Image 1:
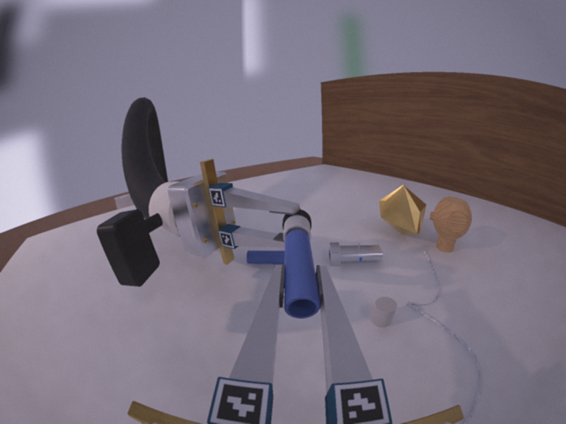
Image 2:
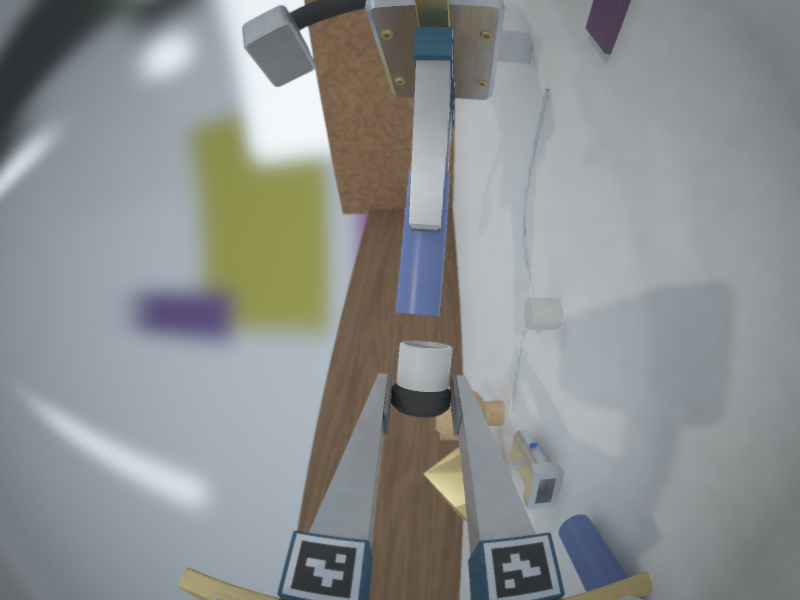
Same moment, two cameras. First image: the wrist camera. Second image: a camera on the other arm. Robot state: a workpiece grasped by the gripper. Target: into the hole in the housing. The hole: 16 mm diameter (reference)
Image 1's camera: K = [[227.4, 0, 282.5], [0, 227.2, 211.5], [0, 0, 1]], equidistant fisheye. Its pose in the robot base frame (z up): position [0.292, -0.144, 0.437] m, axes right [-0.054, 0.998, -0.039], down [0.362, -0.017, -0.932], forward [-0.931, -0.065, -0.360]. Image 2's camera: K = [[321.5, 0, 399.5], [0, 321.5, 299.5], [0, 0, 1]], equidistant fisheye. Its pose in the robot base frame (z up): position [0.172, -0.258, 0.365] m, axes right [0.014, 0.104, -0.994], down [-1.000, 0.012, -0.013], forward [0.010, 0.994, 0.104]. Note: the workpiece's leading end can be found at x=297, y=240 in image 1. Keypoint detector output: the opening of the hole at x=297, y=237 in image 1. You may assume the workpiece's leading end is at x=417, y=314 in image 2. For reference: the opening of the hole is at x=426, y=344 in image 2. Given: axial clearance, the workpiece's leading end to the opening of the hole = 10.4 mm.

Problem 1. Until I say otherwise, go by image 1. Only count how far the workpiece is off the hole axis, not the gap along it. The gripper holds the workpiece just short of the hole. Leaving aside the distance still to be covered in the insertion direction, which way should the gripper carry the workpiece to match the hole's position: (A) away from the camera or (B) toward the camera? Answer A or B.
A

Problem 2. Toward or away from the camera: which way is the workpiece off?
Toward the camera

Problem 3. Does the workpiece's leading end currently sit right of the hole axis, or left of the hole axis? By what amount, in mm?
0 mm

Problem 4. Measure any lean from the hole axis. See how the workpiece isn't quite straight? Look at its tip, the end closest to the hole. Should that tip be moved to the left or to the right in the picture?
Right

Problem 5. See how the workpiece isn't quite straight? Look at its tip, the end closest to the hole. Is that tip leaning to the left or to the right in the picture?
Left
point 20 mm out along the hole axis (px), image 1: x=297, y=255
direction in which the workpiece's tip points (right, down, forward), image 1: [0.01, -0.43, 0.90]
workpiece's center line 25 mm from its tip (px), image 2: x=423, y=244
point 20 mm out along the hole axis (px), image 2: x=431, y=288
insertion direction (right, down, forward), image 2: [-0.09, 1.00, 0.00]
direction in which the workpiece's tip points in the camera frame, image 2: [-0.09, 0.99, -0.04]
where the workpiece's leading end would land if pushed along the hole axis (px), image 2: x=414, y=343
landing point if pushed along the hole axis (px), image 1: x=297, y=232
